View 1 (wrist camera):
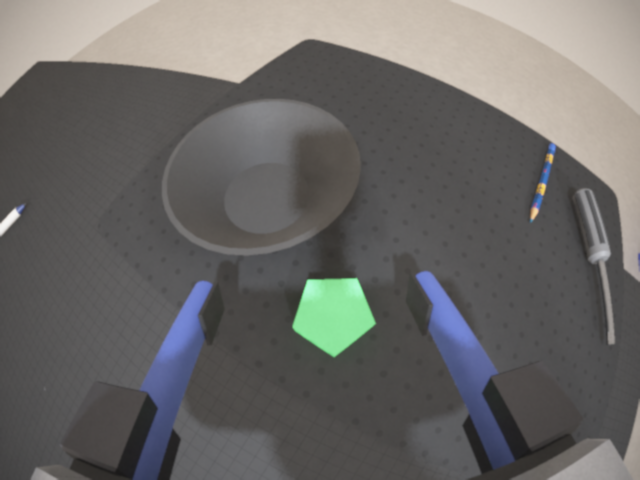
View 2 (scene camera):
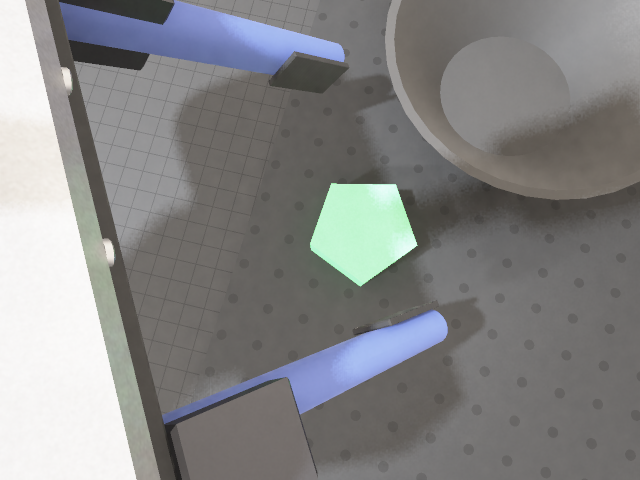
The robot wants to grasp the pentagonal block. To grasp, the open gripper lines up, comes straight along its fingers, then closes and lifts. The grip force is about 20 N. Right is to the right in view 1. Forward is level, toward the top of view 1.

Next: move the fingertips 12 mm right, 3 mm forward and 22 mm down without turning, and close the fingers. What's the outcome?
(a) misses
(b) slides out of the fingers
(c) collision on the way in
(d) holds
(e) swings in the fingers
d
